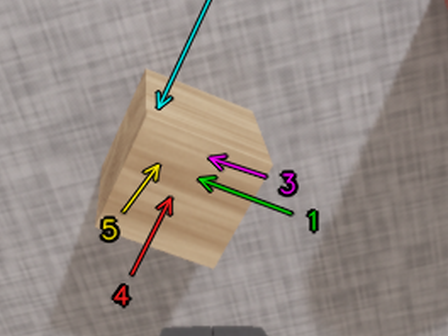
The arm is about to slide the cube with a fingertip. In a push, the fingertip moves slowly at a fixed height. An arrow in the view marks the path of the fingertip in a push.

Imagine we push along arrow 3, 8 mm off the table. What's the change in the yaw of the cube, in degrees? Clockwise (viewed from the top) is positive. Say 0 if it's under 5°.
0
